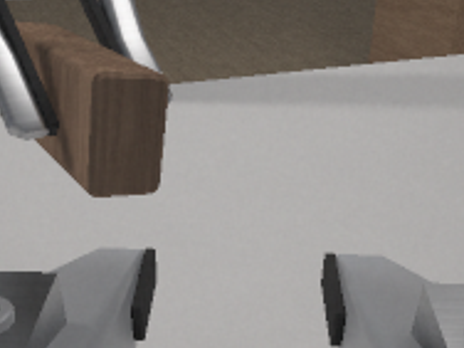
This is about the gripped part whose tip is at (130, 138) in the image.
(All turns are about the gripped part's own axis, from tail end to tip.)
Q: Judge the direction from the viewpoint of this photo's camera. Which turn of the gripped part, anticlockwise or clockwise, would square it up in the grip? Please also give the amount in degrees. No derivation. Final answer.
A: 10° anticlockwise
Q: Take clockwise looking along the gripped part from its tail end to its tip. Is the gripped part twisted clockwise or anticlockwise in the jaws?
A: Anticlockwise
